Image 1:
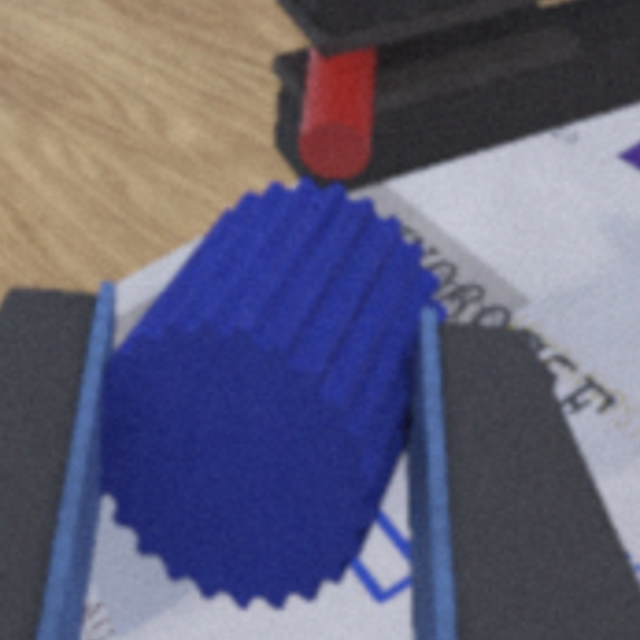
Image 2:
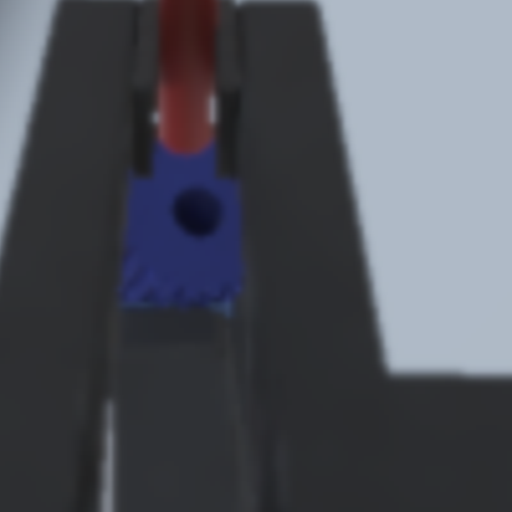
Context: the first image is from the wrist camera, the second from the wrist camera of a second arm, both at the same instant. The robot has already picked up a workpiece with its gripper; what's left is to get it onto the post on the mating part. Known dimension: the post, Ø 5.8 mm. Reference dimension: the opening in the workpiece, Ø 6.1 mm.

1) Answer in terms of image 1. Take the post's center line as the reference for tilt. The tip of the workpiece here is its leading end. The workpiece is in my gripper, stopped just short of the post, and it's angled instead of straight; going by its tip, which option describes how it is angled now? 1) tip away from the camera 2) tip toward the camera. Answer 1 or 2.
1
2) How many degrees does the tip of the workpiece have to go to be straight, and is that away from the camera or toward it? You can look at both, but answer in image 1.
13°, toward the camera
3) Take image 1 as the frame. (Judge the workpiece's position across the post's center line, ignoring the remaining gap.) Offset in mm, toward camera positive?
-1.6 mm
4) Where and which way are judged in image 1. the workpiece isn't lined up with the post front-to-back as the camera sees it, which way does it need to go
forward, toward the camera
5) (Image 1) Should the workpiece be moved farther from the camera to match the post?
No
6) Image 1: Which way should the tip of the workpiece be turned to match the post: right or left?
Left
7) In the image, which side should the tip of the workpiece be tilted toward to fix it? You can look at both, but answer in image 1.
Left
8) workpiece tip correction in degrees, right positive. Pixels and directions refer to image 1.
-14
